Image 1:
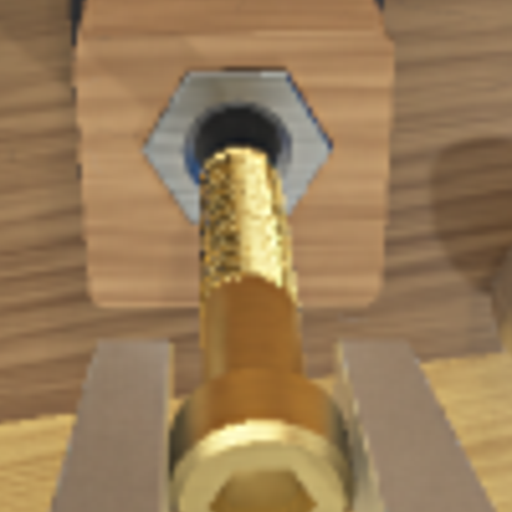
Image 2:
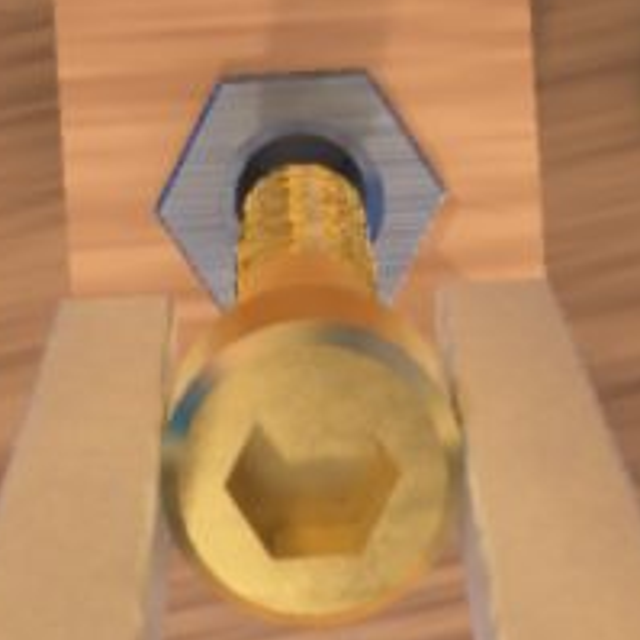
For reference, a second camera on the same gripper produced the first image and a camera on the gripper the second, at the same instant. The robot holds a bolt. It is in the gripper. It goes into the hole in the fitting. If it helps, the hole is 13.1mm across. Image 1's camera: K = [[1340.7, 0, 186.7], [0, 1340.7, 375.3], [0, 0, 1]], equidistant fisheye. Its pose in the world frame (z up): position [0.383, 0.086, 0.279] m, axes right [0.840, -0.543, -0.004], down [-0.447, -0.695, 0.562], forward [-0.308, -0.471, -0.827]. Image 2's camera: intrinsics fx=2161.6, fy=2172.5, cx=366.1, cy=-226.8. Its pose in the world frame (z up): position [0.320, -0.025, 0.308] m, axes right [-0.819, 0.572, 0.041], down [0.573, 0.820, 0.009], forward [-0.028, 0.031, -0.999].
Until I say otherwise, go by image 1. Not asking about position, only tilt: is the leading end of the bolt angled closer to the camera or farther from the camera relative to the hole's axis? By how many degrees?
closer, 0.1°
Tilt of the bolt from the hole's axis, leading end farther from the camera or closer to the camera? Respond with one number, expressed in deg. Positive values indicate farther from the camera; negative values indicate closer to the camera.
-0.1
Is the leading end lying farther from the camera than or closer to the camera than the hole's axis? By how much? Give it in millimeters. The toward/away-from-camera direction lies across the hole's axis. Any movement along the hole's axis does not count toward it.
0 mm
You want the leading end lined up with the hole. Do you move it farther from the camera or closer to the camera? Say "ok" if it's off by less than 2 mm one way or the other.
ok
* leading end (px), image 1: x=239, y=184
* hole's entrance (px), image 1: x=237, y=151
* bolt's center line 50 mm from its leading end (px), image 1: x=254, y=384
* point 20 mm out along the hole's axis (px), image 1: x=242, y=212
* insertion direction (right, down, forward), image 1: [0.00, -0.56, 0.83]
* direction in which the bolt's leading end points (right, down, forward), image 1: [0.00, -0.56, 0.83]
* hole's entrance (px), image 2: x=300, y=203
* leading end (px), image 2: x=302, y=225
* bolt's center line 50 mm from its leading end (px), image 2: x=308, y=380
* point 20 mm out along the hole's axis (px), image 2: x=303, y=250
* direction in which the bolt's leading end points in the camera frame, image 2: [-0.04, -0.01, 1.00]
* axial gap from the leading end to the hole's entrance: 11 mm
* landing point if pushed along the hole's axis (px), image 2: x=301, y=201
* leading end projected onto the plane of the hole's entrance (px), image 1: x=237, y=152
